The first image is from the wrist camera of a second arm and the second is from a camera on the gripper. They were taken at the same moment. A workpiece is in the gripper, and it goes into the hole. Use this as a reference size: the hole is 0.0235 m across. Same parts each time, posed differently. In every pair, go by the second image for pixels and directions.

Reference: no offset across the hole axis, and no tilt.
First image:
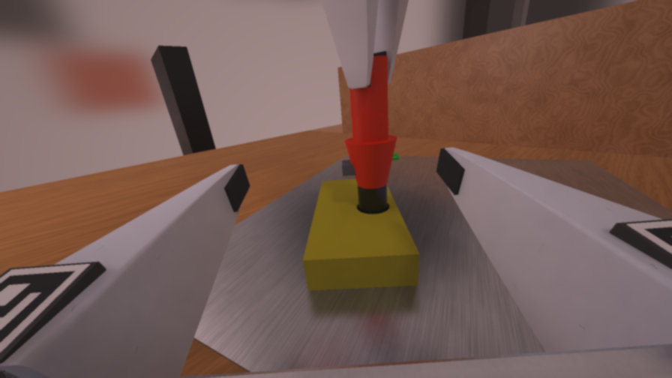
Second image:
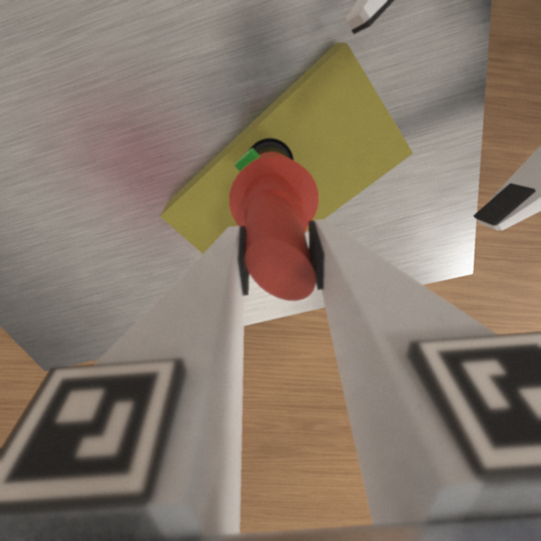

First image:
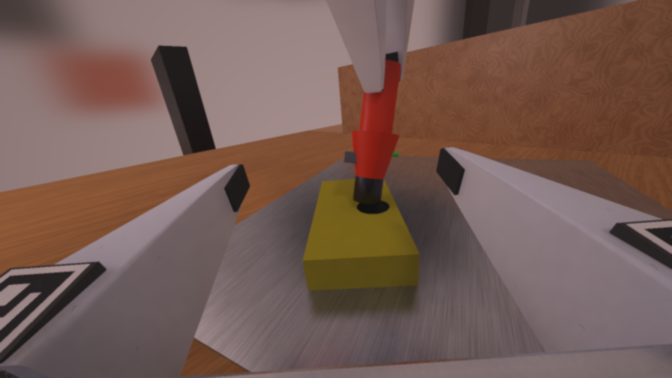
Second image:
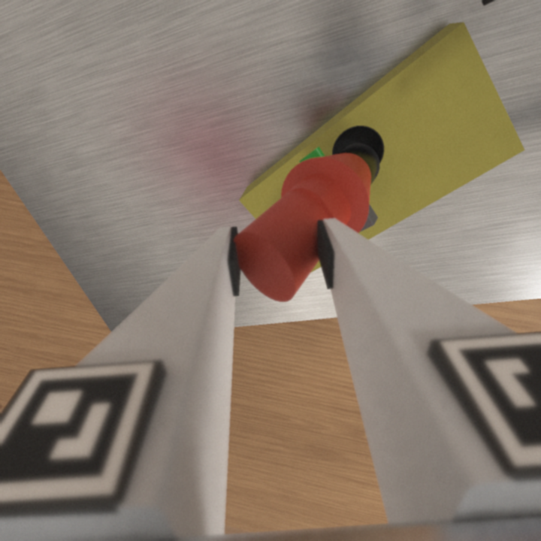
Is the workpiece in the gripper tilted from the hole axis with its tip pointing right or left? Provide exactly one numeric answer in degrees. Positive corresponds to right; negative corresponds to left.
17
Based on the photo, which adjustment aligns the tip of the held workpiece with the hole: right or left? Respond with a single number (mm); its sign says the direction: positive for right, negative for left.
1.0
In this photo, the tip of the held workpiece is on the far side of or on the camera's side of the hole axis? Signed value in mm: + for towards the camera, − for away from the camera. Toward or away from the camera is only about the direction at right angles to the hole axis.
-5.3
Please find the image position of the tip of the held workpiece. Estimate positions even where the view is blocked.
x=357, y=165
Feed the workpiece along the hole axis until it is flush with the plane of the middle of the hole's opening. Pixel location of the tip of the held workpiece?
x=357, y=163
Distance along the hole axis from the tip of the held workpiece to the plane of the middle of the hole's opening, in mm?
3.2 mm

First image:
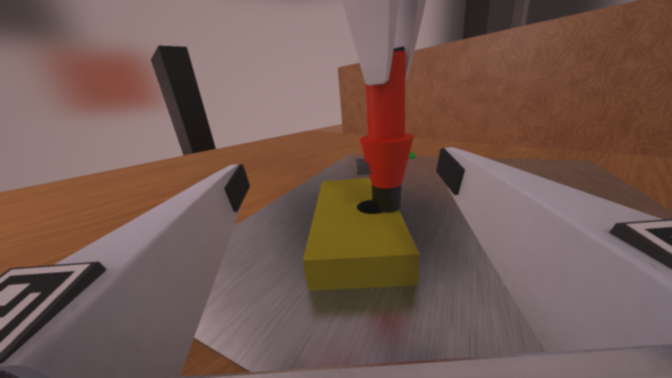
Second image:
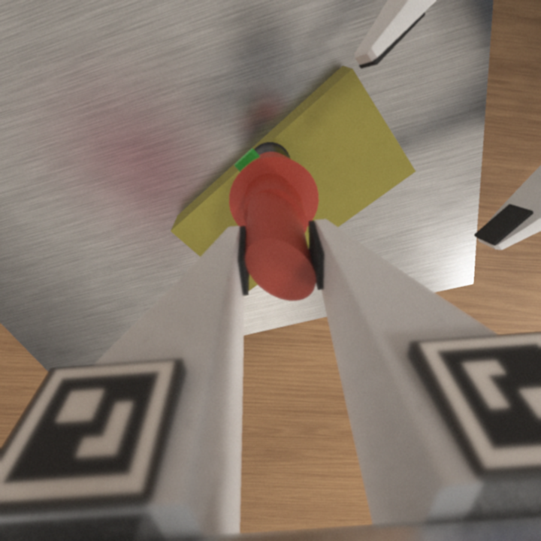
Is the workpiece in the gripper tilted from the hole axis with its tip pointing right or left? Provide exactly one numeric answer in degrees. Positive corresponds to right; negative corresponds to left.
0
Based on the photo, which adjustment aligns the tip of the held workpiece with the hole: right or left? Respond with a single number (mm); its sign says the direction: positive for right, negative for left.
2.7
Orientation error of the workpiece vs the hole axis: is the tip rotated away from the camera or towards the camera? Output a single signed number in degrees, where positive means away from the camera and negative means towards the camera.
0
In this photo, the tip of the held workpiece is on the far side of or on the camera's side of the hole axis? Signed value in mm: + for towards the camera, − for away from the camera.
10.1
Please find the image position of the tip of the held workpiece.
x=269, y=163
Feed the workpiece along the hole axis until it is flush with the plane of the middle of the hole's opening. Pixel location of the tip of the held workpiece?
x=269, y=162
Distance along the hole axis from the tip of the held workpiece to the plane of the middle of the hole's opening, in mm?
1.0 mm

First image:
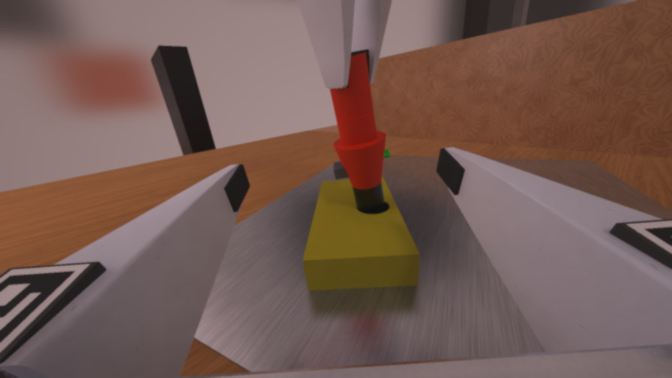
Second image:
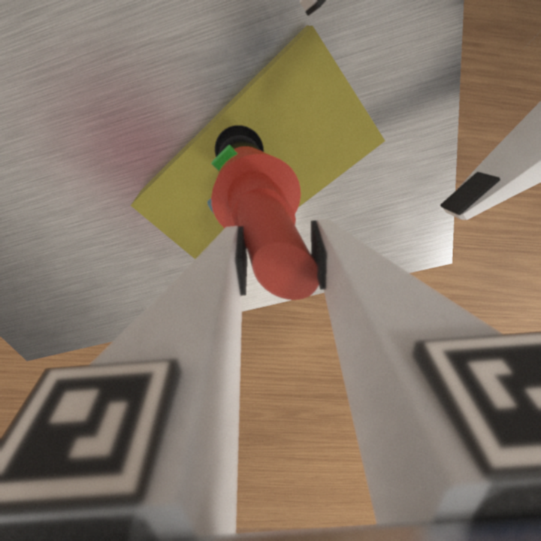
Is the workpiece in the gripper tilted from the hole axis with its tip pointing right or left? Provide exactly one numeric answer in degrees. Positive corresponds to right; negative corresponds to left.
-10
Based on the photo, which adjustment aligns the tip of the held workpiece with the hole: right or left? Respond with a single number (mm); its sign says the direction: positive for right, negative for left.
-0.4
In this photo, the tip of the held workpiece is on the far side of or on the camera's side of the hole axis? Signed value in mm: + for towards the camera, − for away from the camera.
-2.3
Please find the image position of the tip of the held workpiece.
x=239, y=157
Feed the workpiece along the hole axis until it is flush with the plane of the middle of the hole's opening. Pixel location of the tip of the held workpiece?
x=239, y=155
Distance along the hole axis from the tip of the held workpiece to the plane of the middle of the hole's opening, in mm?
2.1 mm

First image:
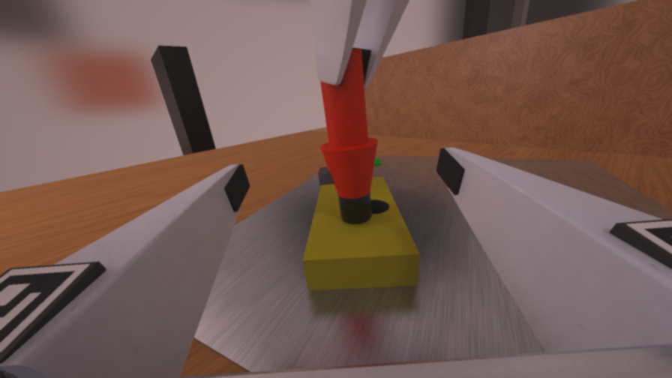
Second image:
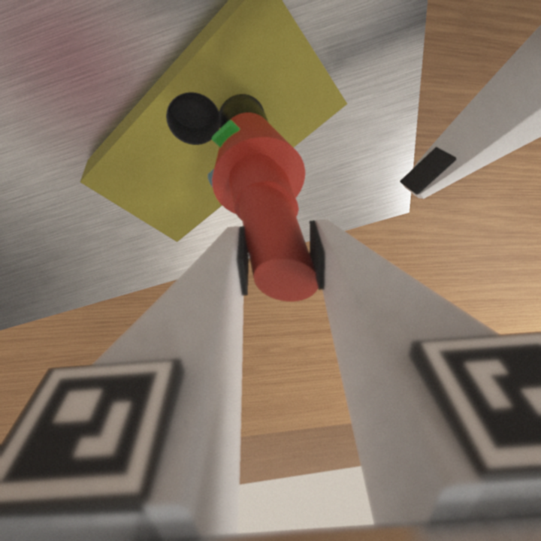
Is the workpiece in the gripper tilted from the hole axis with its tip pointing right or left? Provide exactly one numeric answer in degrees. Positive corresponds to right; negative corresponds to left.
-2
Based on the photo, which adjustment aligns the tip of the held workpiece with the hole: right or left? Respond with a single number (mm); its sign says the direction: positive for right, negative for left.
-21.9
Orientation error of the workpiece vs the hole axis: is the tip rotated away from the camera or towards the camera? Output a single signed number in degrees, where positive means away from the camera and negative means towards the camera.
-1
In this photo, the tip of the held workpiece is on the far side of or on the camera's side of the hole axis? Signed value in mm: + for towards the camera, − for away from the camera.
0.7
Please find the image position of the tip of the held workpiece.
x=241, y=116
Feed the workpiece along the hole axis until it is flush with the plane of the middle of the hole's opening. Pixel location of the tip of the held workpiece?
x=241, y=114
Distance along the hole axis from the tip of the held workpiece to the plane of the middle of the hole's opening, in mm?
2.1 mm

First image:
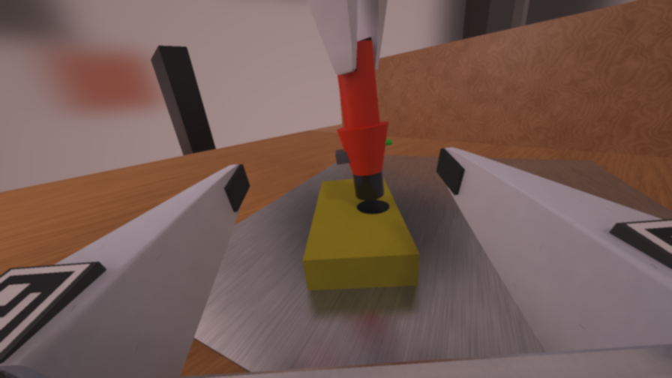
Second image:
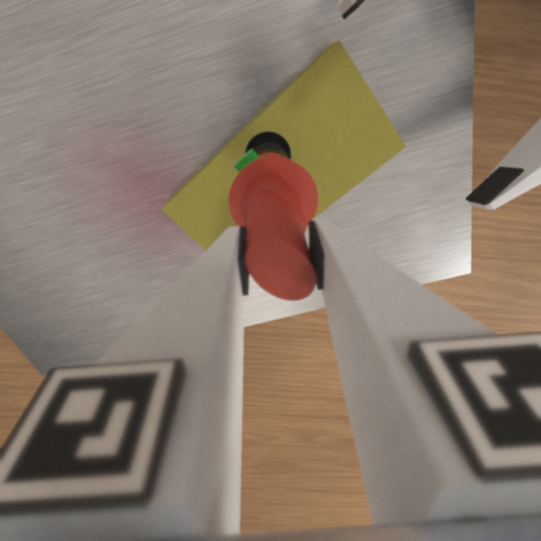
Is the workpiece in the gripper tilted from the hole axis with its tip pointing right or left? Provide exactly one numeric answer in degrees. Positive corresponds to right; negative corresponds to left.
-1
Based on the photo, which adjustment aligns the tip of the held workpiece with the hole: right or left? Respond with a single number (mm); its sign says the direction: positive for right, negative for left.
-0.2
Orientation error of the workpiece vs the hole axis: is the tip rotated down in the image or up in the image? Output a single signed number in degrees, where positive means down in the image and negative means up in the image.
-4
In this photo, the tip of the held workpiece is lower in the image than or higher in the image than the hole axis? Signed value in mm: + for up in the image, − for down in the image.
-2.1
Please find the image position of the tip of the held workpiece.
x=268, y=163
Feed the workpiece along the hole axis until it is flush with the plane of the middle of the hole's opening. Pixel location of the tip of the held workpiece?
x=268, y=160
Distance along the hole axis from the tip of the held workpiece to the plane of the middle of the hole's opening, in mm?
9.0 mm
